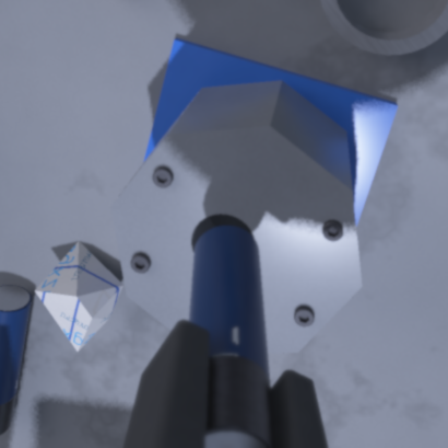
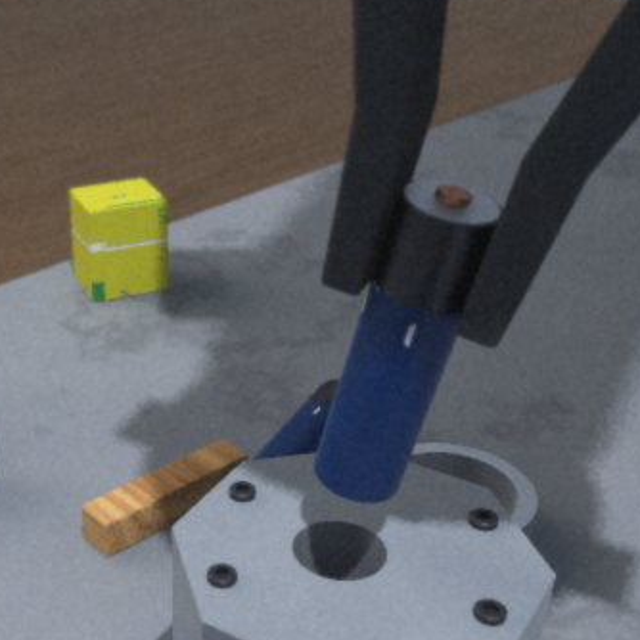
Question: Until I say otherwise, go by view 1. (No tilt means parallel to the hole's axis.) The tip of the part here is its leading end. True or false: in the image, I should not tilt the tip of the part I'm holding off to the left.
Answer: True

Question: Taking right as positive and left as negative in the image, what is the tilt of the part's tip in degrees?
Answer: -10°

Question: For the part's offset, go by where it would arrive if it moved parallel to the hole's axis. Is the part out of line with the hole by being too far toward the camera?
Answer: Yes

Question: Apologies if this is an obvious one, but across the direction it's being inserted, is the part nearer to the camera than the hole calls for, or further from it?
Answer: nearer

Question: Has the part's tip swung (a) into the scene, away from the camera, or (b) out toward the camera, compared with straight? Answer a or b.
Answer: b

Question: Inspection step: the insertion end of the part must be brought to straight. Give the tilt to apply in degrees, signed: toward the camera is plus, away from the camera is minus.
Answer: -4°

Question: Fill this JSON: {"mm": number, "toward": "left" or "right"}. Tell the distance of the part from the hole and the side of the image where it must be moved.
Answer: {"mm": 1.3, "toward": "left"}
